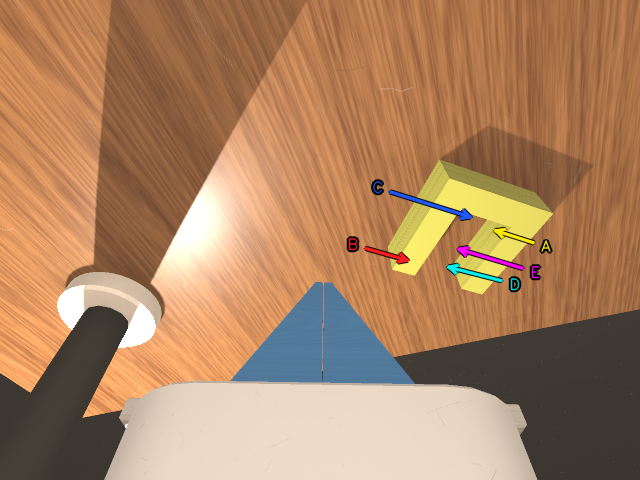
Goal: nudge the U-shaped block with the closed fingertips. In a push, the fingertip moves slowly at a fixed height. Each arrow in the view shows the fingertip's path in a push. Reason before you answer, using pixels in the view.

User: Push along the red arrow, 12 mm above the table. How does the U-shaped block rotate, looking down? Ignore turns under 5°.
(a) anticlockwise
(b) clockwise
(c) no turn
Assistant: Center of mass: [467, 225]
Path: [366, 248] to [407, 260]
Looking along the push, its line passes 50 mm right of the center of mass.
Pushing on the right turns it counterclockwise.
Answer: a
